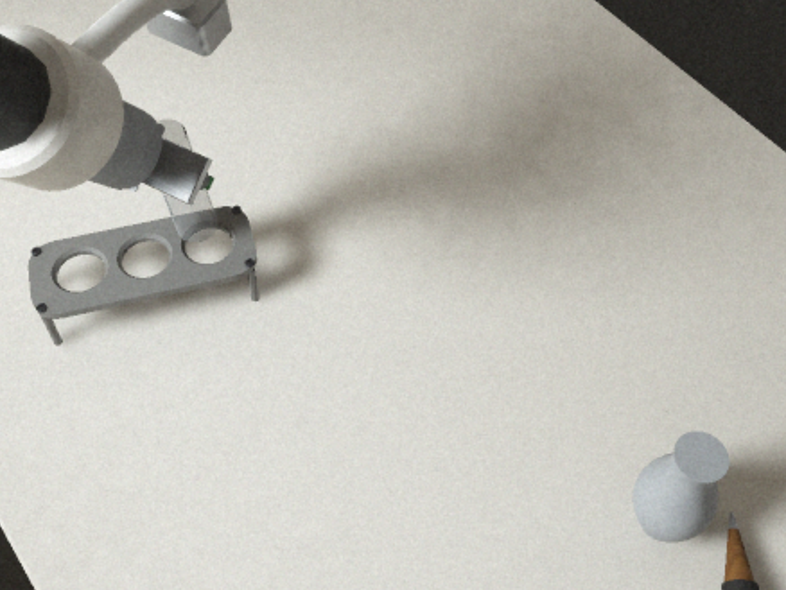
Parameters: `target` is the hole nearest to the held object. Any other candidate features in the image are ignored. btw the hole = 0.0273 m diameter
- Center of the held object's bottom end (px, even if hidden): (198,226)
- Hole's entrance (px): (208,242)
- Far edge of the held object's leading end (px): (194,211)
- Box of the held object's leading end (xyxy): [179, 210, 216, 241]
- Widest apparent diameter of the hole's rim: 48 px
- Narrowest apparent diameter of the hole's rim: 38 px
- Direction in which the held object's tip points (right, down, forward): [0.06, 0.56, 0.83]
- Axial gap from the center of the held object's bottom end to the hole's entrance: 8 mm
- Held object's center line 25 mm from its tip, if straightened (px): (192,199)
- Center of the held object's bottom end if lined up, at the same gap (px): (206,234)
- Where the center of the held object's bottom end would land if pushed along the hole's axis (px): (199,233)
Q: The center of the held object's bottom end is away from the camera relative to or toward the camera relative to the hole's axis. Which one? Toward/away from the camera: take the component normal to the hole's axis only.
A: Away
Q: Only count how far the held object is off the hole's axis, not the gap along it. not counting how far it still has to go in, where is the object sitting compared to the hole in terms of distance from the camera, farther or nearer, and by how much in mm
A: farther, 7 mm
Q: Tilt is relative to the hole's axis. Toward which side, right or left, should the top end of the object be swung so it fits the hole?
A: right
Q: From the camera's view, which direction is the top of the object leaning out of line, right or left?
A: Left
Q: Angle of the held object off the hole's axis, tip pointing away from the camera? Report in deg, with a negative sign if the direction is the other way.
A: 1
